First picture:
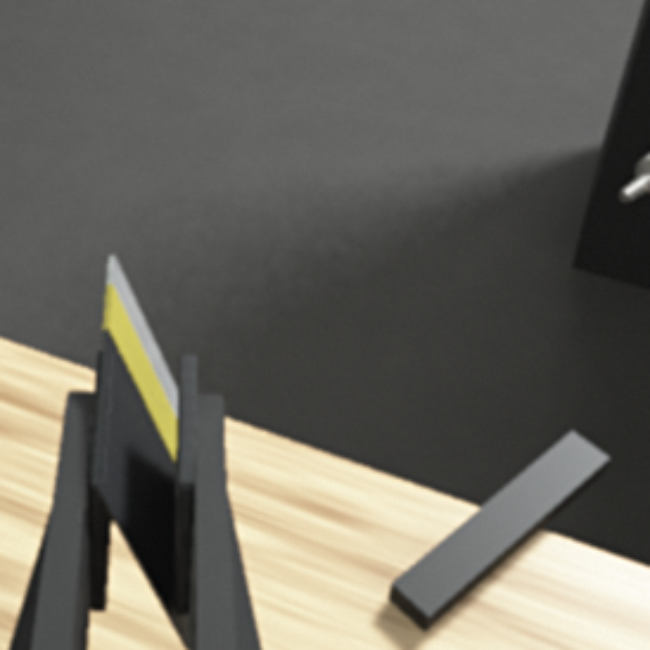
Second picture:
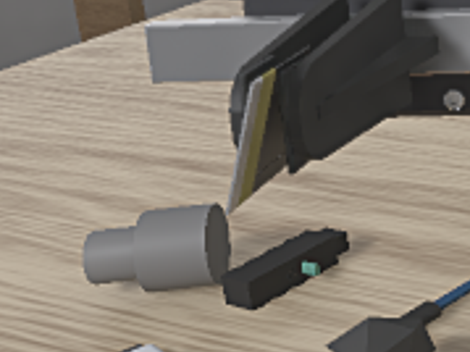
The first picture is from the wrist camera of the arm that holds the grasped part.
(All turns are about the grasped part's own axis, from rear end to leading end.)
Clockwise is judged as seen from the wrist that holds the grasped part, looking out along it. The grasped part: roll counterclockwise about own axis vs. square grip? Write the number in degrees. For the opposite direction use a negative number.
18
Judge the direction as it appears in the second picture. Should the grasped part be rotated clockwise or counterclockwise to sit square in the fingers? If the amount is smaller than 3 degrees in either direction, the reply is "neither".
counterclockwise
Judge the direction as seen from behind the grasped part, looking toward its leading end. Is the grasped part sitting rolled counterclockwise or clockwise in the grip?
counterclockwise
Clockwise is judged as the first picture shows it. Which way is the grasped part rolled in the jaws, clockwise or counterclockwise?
counterclockwise
